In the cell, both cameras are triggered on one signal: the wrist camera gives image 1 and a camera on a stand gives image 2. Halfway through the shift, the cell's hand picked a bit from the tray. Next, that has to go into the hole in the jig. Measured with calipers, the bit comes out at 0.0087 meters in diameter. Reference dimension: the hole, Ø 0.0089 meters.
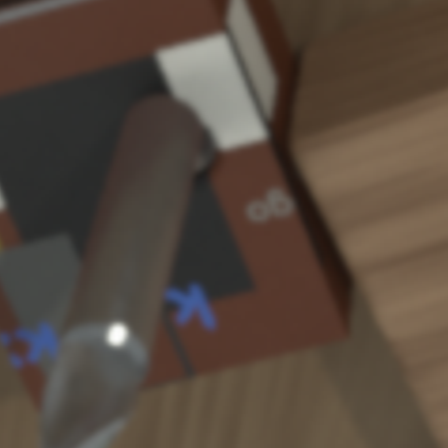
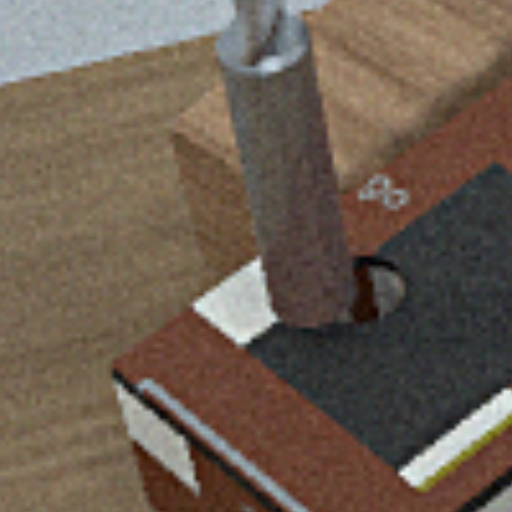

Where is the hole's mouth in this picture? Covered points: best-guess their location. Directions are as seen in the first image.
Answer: (176, 154)

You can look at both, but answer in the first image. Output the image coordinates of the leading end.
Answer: (165, 123)

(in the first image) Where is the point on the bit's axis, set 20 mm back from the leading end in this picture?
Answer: (132, 245)

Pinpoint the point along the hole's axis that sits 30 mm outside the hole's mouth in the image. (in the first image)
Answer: (132, 345)

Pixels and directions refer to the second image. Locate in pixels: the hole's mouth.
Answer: (359, 284)

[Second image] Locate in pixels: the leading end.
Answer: (313, 299)

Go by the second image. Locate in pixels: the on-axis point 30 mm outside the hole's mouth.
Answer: (316, 69)

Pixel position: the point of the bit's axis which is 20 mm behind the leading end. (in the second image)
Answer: (286, 160)

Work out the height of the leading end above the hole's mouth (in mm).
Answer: 1.3

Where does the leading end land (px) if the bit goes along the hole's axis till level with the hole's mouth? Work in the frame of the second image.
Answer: (315, 308)

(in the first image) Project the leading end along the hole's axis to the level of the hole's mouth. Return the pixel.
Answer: (167, 116)

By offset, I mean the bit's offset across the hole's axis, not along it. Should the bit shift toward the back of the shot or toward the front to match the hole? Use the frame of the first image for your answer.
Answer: Toward the back

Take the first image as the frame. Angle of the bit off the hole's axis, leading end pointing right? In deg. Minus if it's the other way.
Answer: 1

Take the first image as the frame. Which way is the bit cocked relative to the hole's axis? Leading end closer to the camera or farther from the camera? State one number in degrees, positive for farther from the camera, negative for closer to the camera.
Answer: -1

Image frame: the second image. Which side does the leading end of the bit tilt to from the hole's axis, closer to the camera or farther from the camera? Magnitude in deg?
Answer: 1 deg farther
